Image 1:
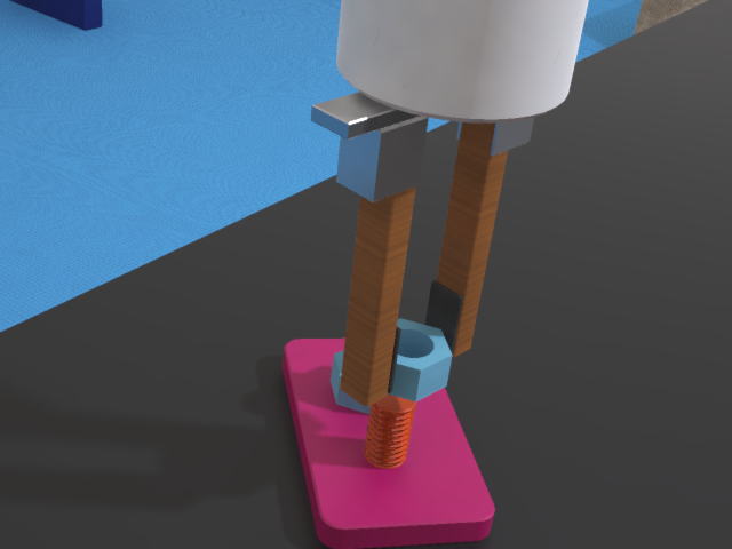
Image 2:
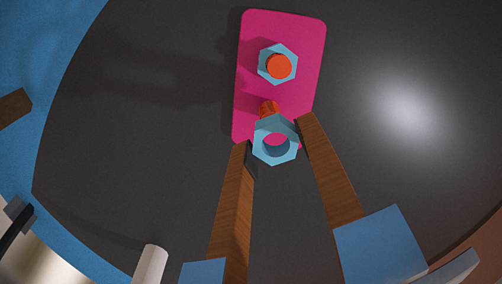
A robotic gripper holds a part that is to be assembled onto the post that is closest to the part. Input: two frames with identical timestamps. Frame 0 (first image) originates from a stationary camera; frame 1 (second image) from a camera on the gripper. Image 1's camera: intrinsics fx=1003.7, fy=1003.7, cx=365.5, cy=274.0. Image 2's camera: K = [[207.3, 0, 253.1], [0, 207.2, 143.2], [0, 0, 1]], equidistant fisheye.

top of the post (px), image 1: [394, 398]
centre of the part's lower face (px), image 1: [405, 375]
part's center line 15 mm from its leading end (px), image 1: [409, 347]
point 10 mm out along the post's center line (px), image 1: [397, 380]
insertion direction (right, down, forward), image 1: [-0.12, 0.85, 0.51]
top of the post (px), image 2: [271, 122]
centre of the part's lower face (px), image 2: [274, 134]
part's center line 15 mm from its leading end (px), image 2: [275, 143]
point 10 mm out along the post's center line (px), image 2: [272, 127]
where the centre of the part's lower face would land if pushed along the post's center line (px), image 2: [273, 126]
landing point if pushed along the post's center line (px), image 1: [400, 402]

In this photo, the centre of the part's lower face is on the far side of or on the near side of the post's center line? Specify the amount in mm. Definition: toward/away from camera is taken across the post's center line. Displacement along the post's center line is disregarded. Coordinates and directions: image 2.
far side, 3.5 mm

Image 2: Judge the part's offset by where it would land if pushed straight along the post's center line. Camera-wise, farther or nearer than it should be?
Farther

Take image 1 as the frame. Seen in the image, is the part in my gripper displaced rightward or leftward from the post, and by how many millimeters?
Rightward, 3.1 mm

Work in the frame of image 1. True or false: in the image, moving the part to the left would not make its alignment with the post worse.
True
